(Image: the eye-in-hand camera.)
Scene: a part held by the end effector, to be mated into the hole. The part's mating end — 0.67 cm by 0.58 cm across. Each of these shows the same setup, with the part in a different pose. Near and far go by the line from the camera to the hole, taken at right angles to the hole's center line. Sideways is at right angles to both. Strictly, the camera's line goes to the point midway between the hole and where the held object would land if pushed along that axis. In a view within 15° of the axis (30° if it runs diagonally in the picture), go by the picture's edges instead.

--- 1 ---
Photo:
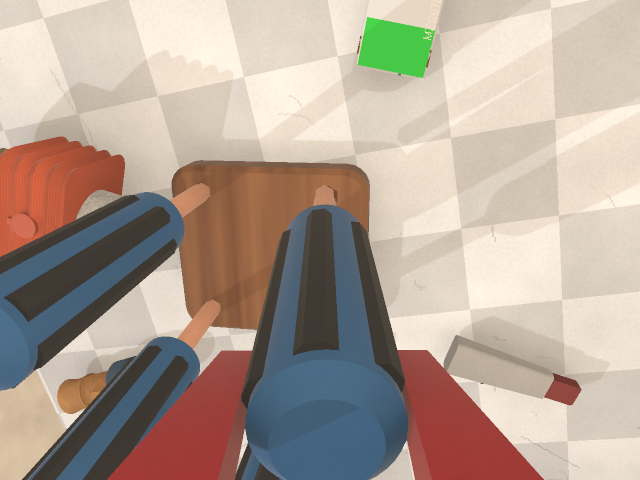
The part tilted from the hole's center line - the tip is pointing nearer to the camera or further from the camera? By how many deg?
Further, 4°

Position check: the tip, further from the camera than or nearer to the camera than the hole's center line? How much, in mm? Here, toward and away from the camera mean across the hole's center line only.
Nearer, 2 mm

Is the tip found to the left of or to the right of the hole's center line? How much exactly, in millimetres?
Left, 1 mm

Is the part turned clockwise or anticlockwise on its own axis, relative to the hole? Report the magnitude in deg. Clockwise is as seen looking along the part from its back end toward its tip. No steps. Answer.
0°
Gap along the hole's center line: 8 mm

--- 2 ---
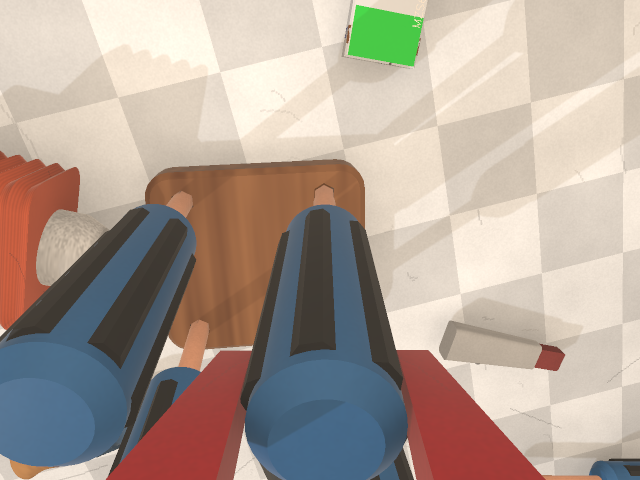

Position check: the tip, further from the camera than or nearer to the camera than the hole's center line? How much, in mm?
0 mm

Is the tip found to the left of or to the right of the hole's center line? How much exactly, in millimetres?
0 mm

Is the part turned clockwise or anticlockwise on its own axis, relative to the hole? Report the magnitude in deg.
0°
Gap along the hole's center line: 0 mm

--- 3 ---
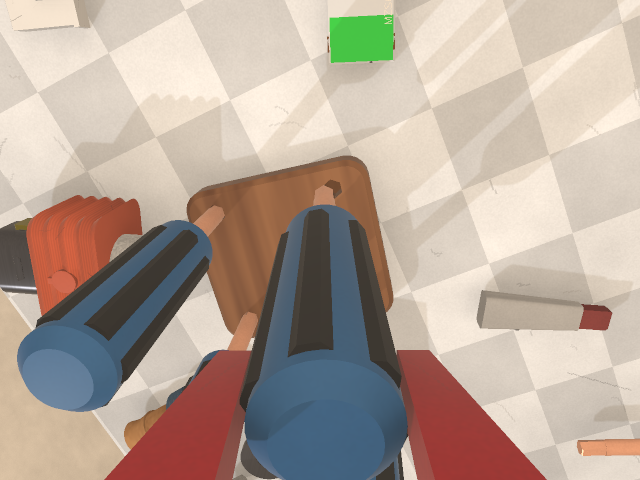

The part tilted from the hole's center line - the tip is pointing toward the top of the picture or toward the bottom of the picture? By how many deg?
0°

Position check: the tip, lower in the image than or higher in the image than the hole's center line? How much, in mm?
Higher, 3 mm

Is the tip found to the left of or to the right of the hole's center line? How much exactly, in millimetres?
Left, 2 mm

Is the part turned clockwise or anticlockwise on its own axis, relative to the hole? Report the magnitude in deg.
Clockwise, 10°

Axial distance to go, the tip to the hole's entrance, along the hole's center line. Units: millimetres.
Can't tell exactly from nearly end-on: probably 15 to 34 mm. A look from the side would settle it.

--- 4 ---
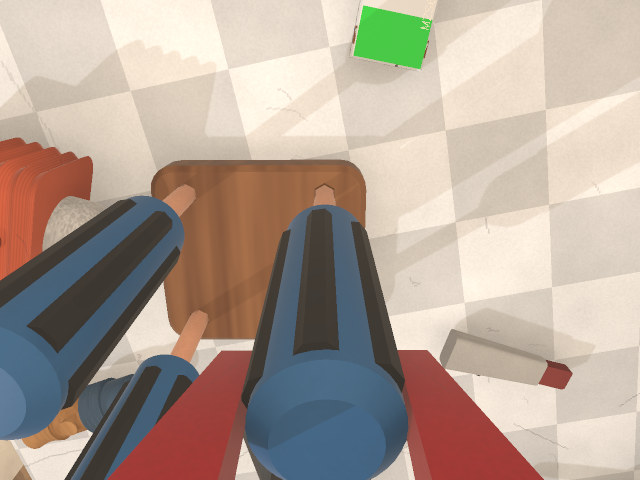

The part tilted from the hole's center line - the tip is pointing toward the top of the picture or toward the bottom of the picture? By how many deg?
0°

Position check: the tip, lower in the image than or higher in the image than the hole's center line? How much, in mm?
0 mm

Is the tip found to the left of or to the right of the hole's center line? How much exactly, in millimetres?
0 mm

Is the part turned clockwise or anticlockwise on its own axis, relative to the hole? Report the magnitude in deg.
0°

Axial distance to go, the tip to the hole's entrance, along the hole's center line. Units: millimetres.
Can't tell exactly from nearly end-on: probably 0 to 14 mm. A look from the side would settle it.

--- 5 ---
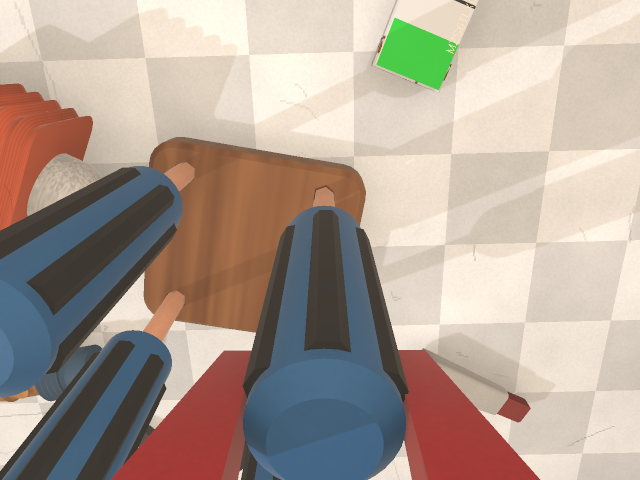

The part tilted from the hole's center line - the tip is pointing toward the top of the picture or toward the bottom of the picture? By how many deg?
0°

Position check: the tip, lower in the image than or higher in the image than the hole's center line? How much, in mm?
0 mm

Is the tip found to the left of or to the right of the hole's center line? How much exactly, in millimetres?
0 mm

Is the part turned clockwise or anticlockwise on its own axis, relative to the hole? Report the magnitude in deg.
0°

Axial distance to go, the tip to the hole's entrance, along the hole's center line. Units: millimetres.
Can't tell exactly from nearly end-on: probably 0 to 13 mm. A look from the side would settle it.

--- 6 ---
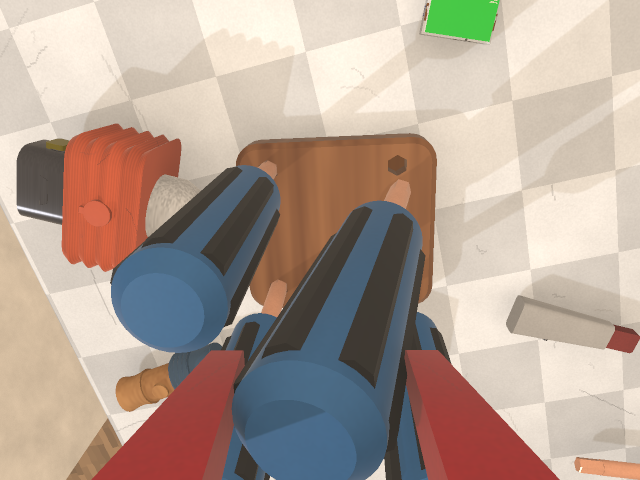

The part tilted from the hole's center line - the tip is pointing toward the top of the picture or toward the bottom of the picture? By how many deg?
Up, 1°

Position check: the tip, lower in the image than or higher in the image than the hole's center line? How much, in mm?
Lower, 4 mm

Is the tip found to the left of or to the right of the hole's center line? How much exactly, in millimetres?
0 mm

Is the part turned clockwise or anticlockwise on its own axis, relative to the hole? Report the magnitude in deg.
Anticlockwise, 13°

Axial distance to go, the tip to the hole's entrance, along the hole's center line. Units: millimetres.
Can't tell exactly from nearly end-on: probably 13 to 31 mm. A look from the side would settle it.

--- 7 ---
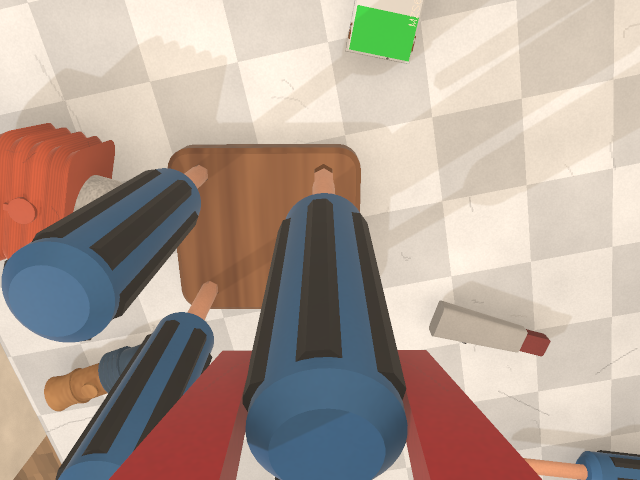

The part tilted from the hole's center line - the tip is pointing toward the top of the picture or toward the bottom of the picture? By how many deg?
Up, 4°

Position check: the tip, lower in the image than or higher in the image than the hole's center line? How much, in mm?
Higher, 3 mm

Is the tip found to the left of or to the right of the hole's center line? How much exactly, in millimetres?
0 mm

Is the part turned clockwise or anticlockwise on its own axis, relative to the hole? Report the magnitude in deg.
Clockwise, 2°

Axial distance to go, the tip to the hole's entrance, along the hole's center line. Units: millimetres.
Can't tell exactly from nearly end-on: probably 17 to 36 mm. A look from the side would settle it.
